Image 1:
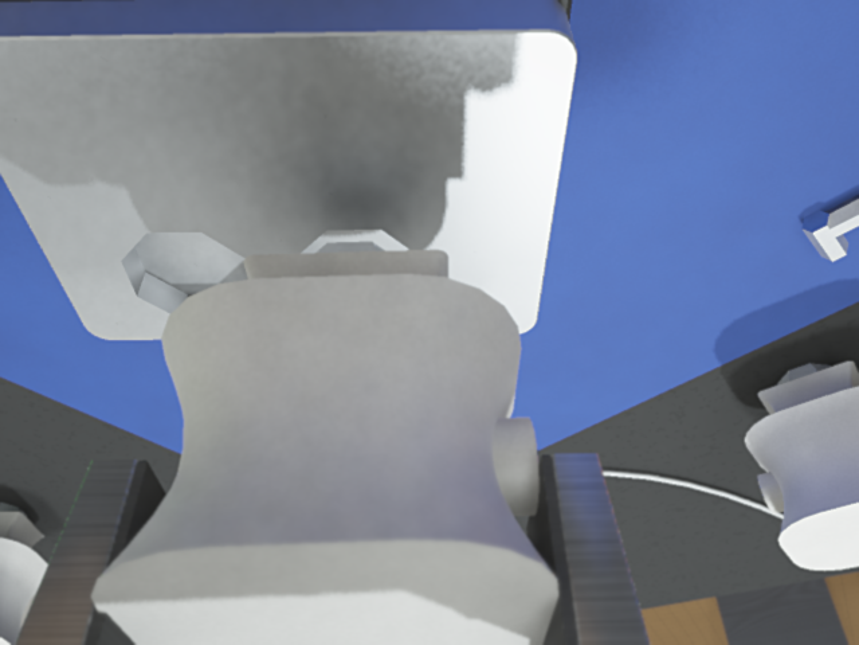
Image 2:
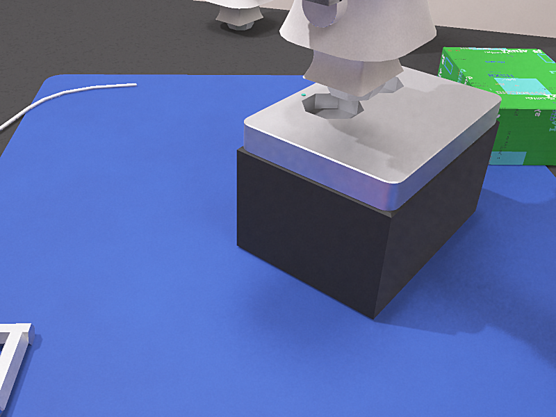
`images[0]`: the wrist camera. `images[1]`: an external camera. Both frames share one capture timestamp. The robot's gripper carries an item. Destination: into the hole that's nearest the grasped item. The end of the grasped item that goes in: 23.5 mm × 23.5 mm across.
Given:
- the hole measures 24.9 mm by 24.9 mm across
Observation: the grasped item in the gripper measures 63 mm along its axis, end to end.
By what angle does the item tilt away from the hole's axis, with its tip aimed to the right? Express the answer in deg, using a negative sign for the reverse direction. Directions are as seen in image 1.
-1.3

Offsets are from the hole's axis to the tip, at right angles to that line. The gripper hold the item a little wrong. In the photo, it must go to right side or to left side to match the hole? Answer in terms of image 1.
Right side

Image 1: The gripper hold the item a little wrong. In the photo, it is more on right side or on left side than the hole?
Left side

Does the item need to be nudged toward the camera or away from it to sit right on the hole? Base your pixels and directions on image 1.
Away from it

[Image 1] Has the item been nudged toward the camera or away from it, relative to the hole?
Toward it

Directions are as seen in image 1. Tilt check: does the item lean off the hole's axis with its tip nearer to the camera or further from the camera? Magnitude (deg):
Further, 0.2 degrees
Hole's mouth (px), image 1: (359, 276)
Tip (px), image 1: (354, 279)
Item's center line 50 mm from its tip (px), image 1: (342, 531)
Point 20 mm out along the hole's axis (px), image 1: (353, 352)
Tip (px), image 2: (352, 90)
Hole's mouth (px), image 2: (332, 105)
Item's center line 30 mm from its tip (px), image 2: (360, 16)
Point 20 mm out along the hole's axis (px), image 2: (337, 59)
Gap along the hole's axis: 9.5 mm
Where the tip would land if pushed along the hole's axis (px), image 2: (349, 112)
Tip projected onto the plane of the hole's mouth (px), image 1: (356, 244)
